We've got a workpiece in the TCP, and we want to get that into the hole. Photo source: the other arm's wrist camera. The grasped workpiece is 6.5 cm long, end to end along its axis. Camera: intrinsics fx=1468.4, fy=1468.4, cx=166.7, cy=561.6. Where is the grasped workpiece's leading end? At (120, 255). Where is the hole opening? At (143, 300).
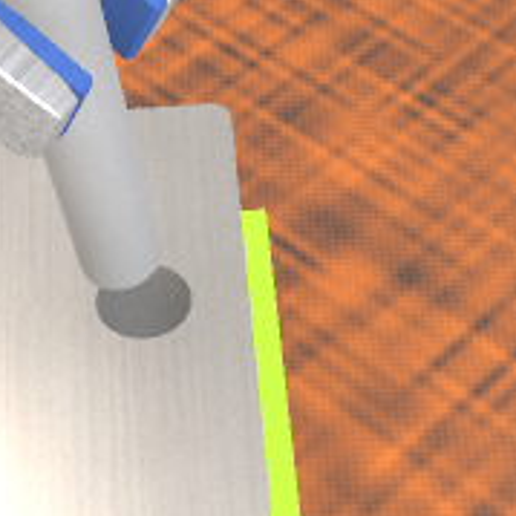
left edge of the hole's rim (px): (95, 304)
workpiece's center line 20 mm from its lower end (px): (86, 140)
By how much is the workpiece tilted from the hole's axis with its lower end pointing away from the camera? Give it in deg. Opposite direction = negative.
5
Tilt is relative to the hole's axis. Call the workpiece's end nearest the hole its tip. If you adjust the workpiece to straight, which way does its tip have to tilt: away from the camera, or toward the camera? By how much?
Toward the camera, 5 degrees
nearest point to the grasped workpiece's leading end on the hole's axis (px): (140, 263)
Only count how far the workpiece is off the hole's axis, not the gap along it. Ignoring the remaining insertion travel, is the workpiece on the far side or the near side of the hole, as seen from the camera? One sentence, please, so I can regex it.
It is on the far side.
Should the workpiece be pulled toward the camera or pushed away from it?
pulled
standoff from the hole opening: 6.6 mm
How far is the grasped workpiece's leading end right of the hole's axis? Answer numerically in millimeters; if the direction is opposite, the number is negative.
-2.3
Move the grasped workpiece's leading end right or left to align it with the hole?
right
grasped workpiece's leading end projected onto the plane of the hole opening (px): (124, 292)
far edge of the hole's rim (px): (140, 264)
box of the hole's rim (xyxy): [95, 263, 192, 338]
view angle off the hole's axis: 41 degrees
